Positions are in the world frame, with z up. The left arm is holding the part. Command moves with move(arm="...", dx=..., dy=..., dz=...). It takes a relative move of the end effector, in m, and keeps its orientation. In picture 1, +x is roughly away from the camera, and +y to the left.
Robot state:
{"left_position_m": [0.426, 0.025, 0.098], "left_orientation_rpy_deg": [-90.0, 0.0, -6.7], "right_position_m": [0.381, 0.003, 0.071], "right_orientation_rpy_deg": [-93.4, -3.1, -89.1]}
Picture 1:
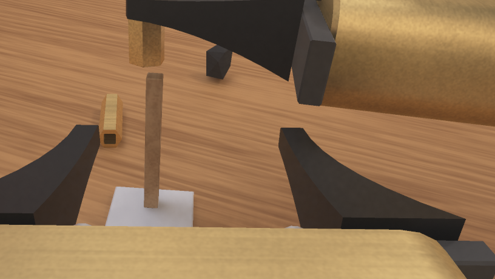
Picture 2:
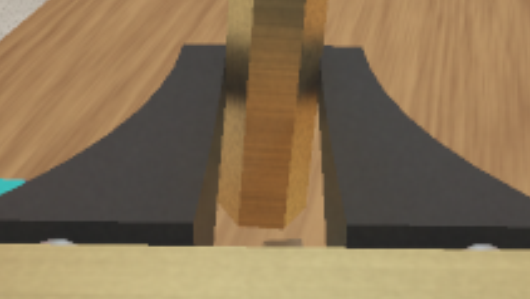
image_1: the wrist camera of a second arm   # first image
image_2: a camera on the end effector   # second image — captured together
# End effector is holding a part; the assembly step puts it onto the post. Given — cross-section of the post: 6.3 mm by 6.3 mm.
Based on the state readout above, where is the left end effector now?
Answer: [0.426, 0.025, 0.098]
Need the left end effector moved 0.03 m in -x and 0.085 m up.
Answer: move(arm="left", dx=-0.030, dy=0.000, dz=0.085)
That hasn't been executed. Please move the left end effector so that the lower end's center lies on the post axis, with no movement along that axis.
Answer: move(arm="left", dx=0.003, dy=-0.003, dz=0.000)
